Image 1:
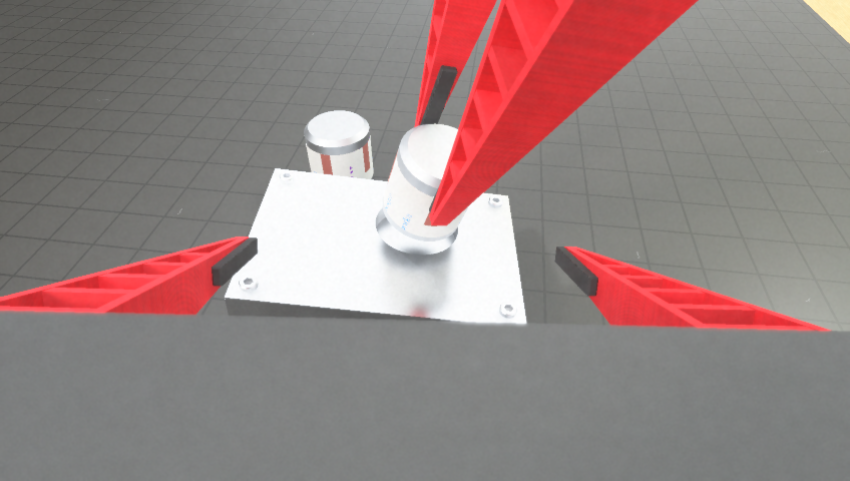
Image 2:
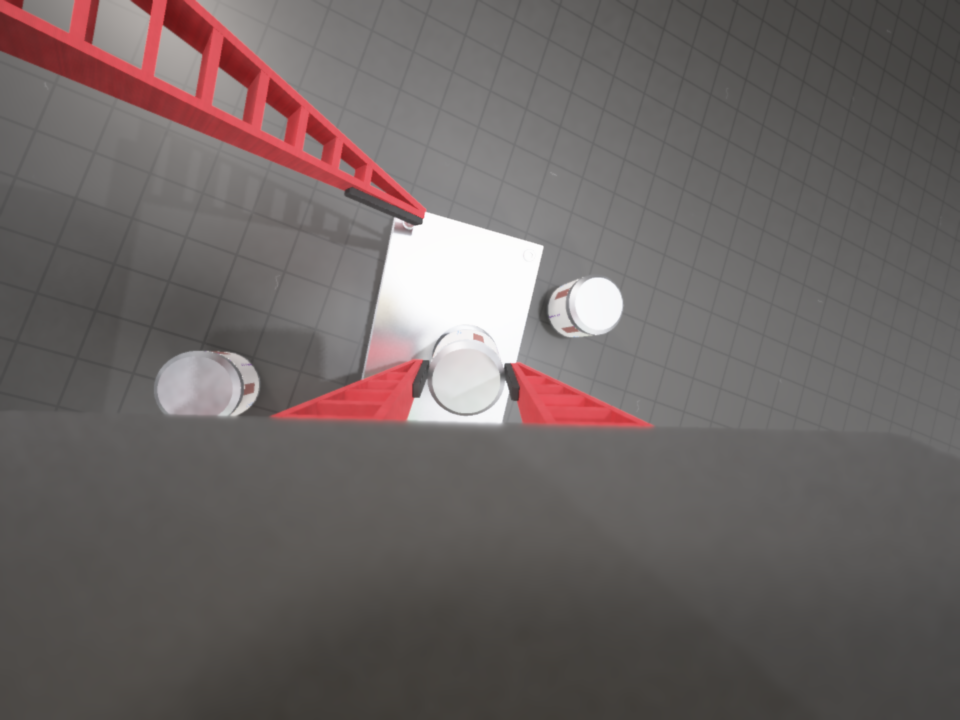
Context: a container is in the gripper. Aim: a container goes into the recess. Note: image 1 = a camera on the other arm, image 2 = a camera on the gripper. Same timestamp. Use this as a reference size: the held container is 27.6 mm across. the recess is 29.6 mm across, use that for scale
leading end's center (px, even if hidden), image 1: (420, 211)
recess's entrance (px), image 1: (417, 224)
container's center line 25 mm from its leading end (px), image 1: (441, 162)
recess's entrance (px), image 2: (465, 358)
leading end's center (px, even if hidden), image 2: (467, 360)
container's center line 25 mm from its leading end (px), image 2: (466, 377)
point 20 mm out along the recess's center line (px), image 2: (475, 364)
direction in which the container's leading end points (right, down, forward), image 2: [-0.02, -0.24, 0.97]
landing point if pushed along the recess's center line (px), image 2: (464, 358)
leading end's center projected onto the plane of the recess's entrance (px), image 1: (417, 226)

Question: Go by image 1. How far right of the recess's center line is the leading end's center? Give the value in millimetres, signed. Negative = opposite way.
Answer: 0

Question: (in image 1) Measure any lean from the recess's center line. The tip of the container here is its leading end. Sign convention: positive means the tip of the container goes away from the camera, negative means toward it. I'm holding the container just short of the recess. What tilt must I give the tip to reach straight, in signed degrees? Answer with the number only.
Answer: -9

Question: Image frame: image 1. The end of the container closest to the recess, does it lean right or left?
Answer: It leans left.

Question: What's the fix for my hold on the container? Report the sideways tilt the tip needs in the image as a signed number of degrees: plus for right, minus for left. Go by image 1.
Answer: 9°

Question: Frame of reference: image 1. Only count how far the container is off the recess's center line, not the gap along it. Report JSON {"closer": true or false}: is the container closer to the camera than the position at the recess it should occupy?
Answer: {"closer": true}

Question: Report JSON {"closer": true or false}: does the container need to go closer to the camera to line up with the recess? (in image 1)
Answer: {"closer": false}
